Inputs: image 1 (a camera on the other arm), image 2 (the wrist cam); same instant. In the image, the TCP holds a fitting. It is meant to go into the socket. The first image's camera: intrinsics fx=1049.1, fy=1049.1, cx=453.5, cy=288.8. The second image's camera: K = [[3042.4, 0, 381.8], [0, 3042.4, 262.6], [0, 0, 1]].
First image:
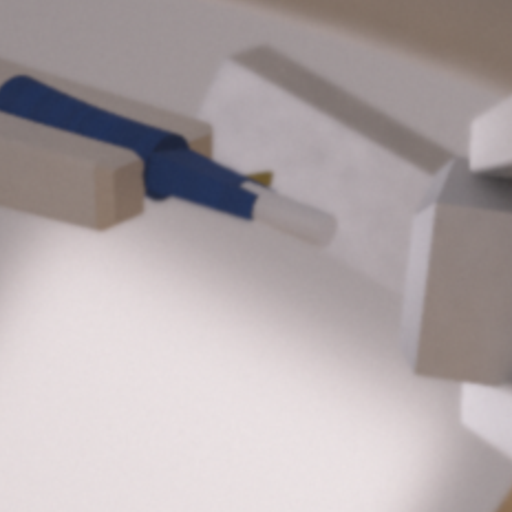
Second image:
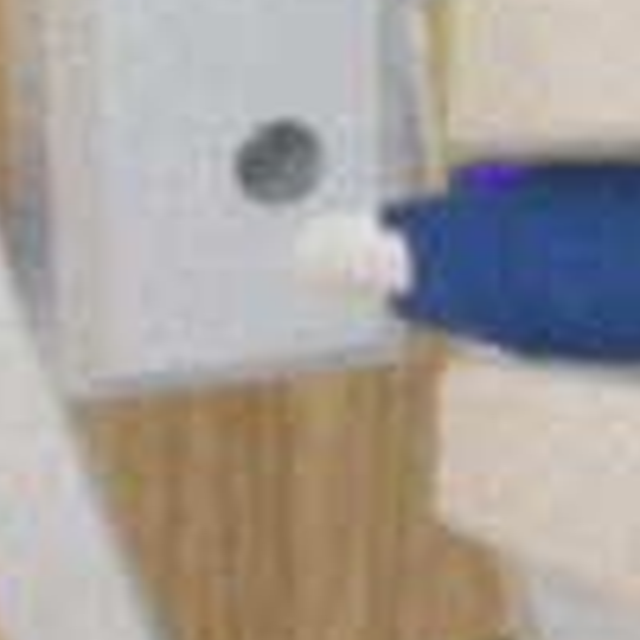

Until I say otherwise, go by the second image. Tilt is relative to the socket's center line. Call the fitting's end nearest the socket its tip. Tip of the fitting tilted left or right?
Left
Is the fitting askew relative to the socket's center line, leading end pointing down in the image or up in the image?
down
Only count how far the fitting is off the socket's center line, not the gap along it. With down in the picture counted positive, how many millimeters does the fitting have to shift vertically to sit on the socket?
-1 mm
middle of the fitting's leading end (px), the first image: (328,232)
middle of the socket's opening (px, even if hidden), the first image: (418,241)
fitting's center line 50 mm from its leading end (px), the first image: (21,109)
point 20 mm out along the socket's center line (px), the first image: (260,218)
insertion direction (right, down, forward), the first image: [0.99, 0.14, -0.03]
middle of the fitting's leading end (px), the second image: (334,253)
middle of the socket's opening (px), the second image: (279,163)
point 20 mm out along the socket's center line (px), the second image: (389,295)
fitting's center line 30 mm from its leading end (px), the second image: (613,263)
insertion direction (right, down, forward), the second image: [-0.30, -0.35, 0.89]
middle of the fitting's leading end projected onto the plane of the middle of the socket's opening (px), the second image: (276,183)
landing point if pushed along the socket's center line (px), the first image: (417,244)
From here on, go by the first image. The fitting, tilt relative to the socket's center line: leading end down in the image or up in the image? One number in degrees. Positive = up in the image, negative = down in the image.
-12
